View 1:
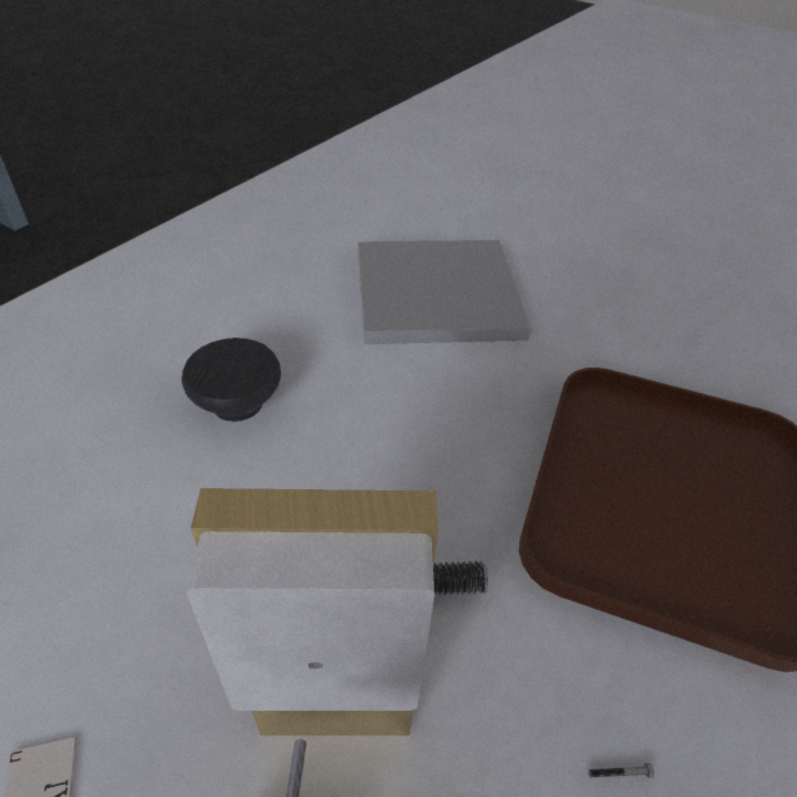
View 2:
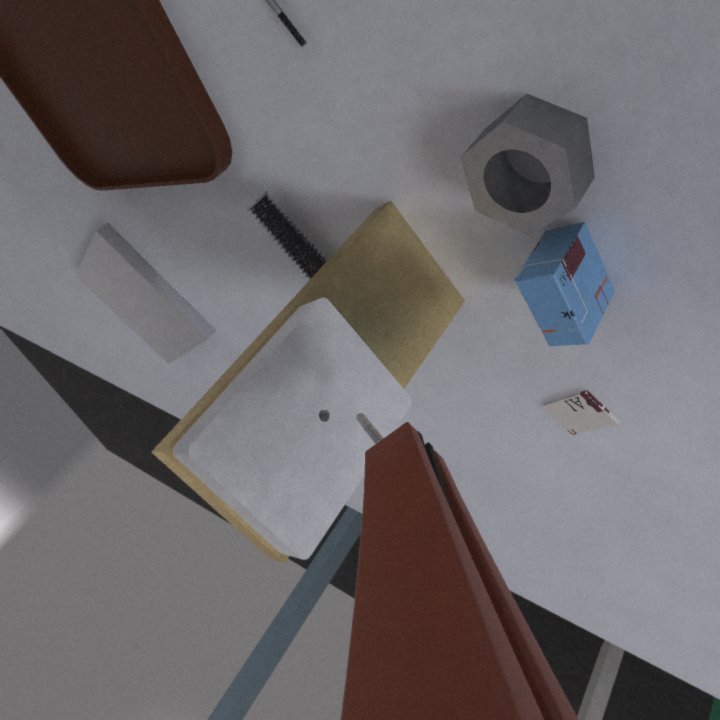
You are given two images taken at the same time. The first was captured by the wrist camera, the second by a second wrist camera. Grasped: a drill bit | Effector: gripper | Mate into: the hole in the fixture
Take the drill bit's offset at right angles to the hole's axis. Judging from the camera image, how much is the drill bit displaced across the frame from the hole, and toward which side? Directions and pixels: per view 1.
2 mm toward the left
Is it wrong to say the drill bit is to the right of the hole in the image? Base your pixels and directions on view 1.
Yes
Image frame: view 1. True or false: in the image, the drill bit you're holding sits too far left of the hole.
True
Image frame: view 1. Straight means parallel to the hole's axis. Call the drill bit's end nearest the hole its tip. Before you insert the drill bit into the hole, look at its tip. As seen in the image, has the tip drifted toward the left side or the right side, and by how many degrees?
The right side, 3 degrees
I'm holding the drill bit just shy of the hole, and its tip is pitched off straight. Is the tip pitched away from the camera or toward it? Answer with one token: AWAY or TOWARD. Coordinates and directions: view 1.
AWAY
